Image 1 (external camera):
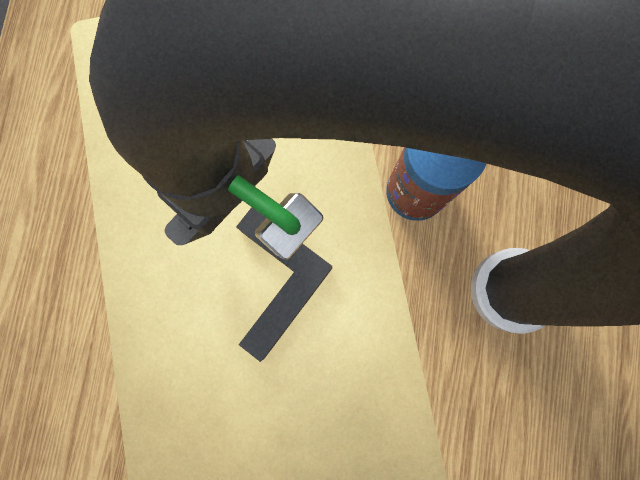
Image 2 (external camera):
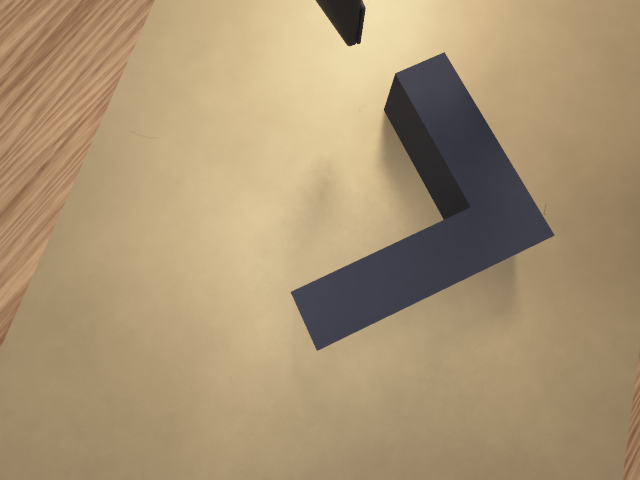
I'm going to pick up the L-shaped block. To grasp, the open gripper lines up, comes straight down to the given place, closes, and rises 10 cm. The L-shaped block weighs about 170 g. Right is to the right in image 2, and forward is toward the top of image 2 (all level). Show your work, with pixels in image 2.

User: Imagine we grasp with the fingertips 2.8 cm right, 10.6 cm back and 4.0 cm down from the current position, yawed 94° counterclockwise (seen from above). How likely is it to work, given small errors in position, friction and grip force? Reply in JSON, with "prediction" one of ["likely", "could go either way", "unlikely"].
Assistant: Open fingertips: (434, 185) and (497, 303)
Their height above the table: 1.1 cm
Way in: a finger hits the L-shaped block at (448, 168).
Answer: {"prediction": "unlikely"}
